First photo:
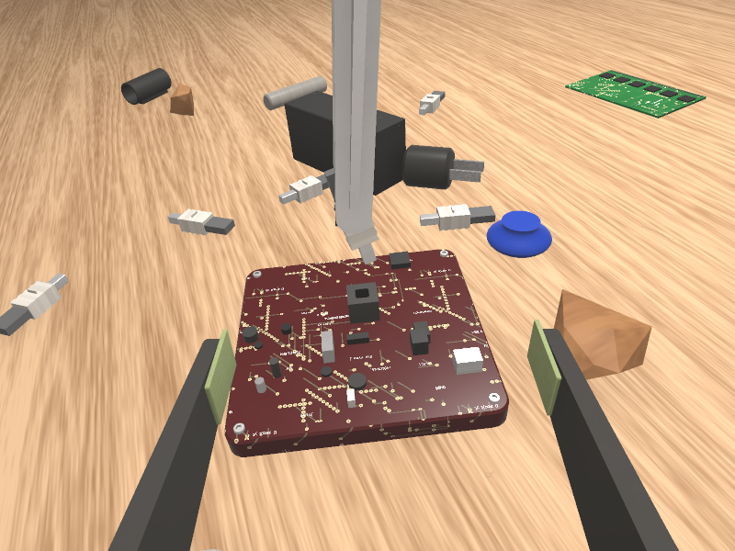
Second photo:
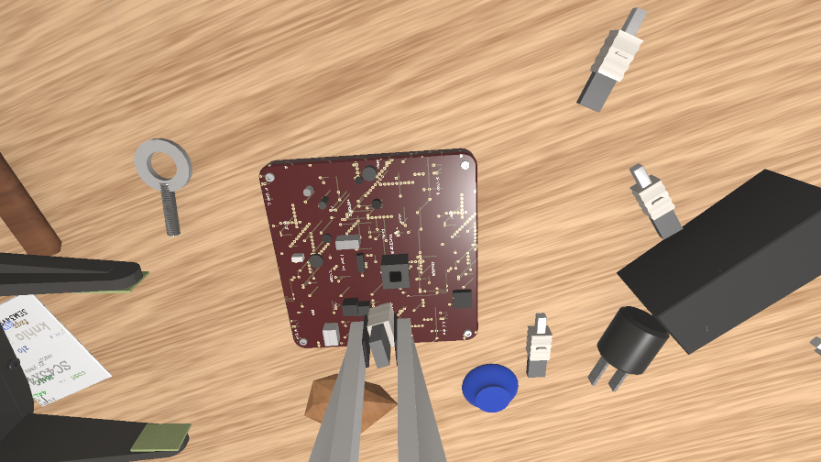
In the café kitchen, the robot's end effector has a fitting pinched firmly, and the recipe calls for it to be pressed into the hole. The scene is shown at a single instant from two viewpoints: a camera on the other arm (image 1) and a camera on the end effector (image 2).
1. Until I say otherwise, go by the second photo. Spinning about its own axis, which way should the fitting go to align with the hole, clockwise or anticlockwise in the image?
It should go clockwise.

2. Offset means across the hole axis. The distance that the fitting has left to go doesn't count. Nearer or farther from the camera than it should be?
farther

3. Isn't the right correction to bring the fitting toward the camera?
Yes

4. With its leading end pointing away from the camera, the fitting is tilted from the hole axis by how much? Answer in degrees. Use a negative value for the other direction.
12

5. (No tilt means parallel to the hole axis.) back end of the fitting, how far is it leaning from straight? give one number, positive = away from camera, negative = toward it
-12°
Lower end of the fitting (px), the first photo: (369, 259)
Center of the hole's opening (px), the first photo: (362, 293)
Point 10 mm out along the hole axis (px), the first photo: (360, 274)
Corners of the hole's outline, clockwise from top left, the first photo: (354, 289), (368, 288), (369, 296), (355, 298)
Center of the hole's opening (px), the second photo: (395, 276)
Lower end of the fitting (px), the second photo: (385, 308)
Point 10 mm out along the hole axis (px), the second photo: (394, 287)
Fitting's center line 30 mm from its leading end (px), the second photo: (381, 341)
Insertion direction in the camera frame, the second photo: [0.00, -0.39, 0.92]
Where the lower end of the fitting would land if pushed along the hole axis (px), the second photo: (387, 284)
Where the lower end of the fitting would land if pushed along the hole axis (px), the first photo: (372, 298)

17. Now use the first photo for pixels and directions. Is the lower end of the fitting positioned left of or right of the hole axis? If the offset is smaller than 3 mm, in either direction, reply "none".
Right

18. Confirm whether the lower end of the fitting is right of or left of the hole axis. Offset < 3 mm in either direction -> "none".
Right

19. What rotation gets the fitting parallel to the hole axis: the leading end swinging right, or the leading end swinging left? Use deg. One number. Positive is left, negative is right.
12

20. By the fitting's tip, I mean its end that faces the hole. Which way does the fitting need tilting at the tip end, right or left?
Left
